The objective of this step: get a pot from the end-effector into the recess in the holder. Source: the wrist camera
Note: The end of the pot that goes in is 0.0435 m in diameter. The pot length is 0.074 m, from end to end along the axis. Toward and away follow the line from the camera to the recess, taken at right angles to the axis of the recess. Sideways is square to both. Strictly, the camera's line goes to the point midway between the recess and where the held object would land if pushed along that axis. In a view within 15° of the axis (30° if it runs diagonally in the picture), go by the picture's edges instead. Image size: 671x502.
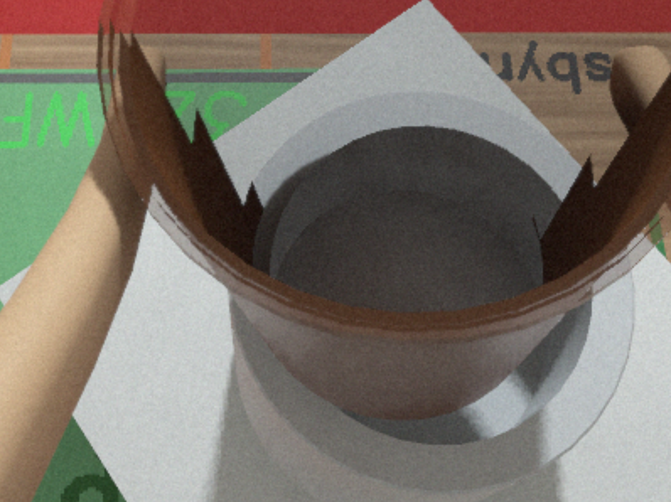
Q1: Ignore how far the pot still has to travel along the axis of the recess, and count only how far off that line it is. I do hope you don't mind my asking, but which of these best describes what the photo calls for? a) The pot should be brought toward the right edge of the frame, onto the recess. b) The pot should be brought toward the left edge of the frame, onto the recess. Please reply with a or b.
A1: a
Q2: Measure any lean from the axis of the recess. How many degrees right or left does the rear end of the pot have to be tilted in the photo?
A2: 5° right.
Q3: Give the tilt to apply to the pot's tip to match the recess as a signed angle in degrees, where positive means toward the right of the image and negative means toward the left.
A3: -5°
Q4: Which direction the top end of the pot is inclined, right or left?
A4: It is inclined to the left.
